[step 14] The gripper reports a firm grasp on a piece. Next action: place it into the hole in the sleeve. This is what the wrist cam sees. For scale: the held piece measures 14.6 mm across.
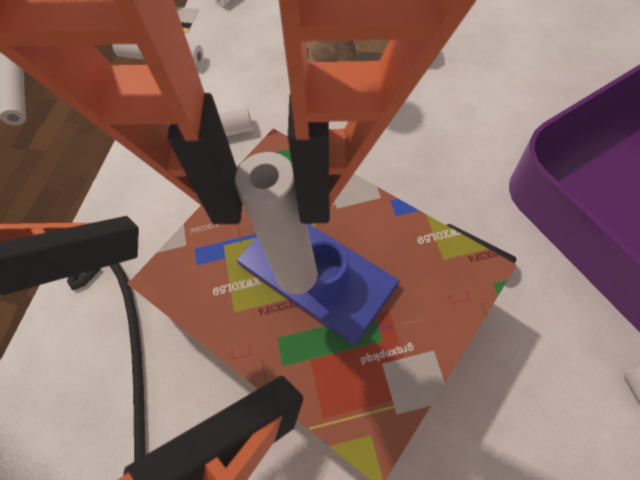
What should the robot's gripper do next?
Move the piece 10 mm right and 8 mm away from the camera. Then guide it straight in.

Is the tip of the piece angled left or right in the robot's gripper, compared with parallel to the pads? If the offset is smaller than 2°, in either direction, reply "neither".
Right
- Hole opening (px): [322, 260]
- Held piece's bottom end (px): [297, 274]
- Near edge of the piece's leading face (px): [301, 293]
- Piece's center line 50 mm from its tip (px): [273, 203]
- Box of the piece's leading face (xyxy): [276, 256, 317, 294]
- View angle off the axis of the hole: 24°
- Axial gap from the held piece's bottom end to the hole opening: 12 mm
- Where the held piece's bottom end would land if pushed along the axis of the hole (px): [300, 286]
